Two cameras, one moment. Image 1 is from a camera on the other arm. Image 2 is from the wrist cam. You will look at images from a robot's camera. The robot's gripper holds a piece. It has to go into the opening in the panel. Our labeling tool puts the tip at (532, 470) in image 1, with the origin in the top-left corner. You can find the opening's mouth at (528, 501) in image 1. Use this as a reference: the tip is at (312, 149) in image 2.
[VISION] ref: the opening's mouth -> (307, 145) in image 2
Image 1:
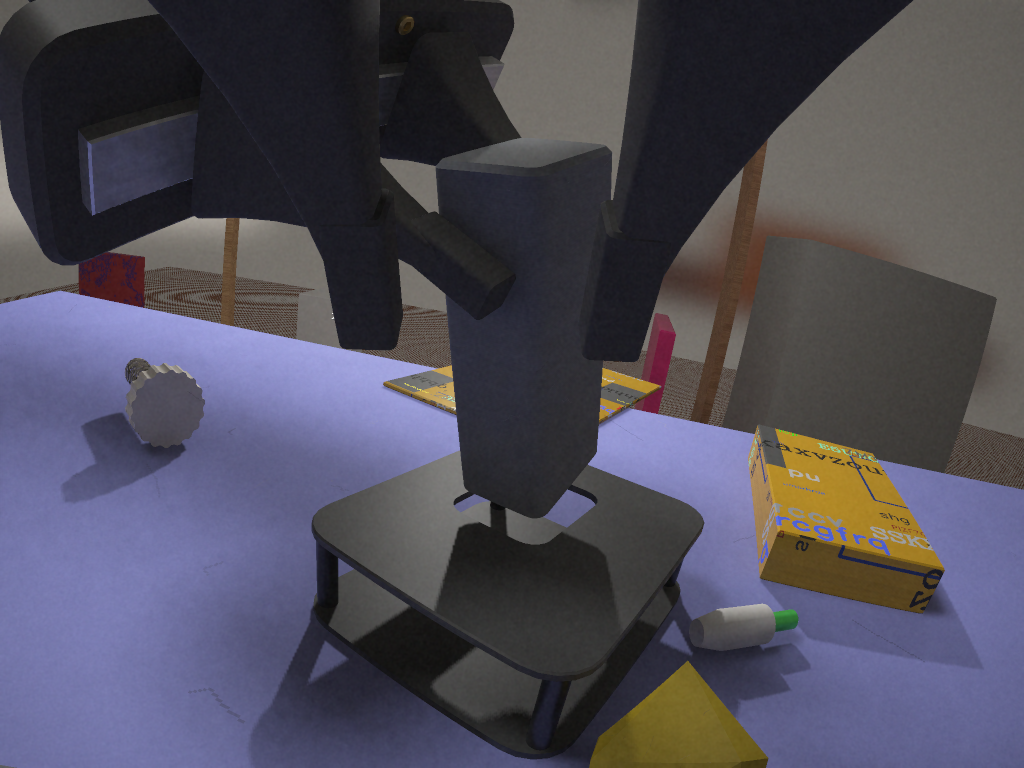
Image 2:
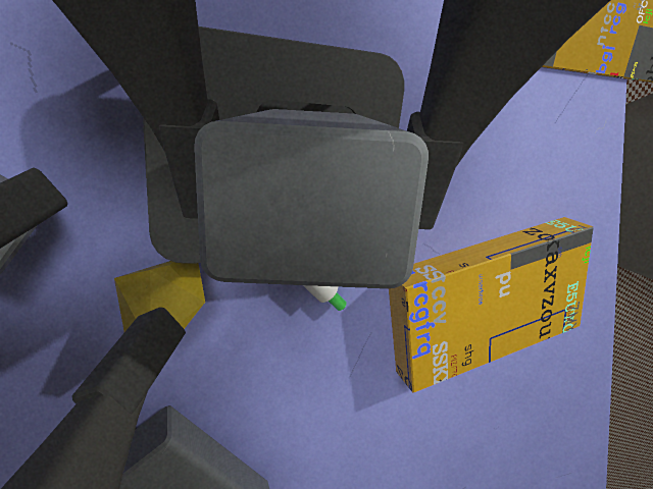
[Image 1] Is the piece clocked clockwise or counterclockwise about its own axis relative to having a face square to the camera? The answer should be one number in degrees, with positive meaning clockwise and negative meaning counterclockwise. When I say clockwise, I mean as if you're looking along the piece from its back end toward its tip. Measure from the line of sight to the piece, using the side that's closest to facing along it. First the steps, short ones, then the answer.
Across its tip, its midline runs from (498, 457) to (568, 484)
Square to the camera, that would run from (491, 470) to (573, 469)
So it's rolled about 31° clockwise
Answer: +31
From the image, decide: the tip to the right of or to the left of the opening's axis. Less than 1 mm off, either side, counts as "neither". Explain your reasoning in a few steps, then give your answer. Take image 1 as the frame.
Tip at (532, 470), opening at (528, 501)
Gap along the axis ≈ 9.0 mm
Pushed straight in, it lands at (526, 503)
Its miss has a component of 1.9 px left
Scale that way ≈ 4.07 px/mm
Offset = 1.9 / 4.07 = 0.5 mm
Answer: neither
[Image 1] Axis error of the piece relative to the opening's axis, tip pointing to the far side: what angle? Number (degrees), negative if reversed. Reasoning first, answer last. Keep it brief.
If it were straight, the piece would be seen about 65° from end-on
It's seen about 49° from end-on
Its back end leans 65 - 49 = 16° to the near side, so its tip points to the far side
Answer: +16
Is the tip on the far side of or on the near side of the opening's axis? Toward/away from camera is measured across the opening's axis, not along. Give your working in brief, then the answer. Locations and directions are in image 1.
Image 1: tip at (532, 470), opening at (528, 501)
Image 2: tip at (312, 149), opening at (307, 145)
Let g be the gap along the axis, d the offset away from image 1's camera, and s the offset to the right in image 1
s ≈ -0.5 mm
In image 1 it looks 7.5 mm out along the axis: 0.88 g + 0.48 d = 7.5
In image 2 it looks 0.3 mm across the axis (down is positive): -0.72 d + 0.7 s = 0.3
Solving: g = 9.0 mm, d = -0.9 mm
Answer: Near side
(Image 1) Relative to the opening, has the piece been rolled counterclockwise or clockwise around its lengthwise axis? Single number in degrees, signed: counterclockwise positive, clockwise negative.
+2
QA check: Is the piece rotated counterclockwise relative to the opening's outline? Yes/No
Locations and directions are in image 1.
Yes
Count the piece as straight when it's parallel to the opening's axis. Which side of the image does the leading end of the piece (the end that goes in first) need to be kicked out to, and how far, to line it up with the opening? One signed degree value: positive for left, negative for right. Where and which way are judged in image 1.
8°
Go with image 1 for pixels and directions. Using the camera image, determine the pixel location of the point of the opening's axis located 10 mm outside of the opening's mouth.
(535, 465)
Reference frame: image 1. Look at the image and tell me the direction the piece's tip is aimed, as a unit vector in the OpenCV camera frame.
[0.03, 0.84, 0.54]
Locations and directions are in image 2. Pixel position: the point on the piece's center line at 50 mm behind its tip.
(311, 179)
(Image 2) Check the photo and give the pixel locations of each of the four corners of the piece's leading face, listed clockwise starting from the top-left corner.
(267, 112), (360, 118), (355, 183), (267, 178)
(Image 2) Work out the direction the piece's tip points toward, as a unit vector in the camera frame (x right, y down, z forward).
[-0.02, -0.34, 0.94]
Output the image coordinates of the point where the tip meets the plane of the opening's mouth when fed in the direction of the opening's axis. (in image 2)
(304, 145)
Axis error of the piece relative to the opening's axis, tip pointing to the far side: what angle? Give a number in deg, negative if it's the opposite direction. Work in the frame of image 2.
+17
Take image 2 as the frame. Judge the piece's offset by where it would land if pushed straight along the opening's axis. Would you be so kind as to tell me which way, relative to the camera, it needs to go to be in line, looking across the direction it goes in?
Away from the camera
